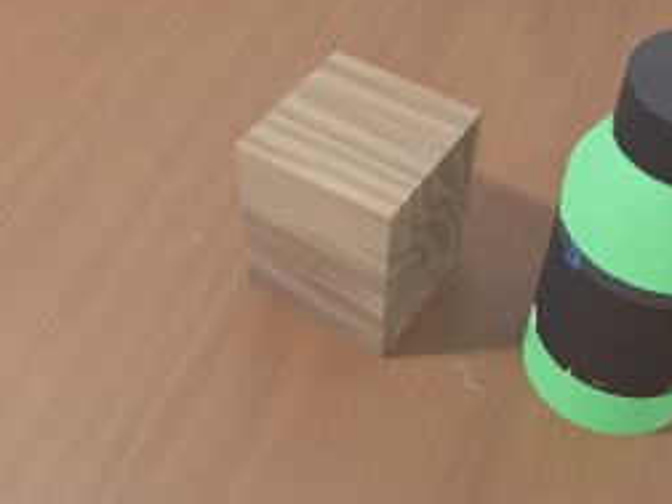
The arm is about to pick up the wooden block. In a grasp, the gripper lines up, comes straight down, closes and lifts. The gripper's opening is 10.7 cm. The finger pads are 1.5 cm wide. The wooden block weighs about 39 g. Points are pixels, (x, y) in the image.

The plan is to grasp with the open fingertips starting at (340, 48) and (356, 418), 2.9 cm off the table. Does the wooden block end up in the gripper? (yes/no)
yes
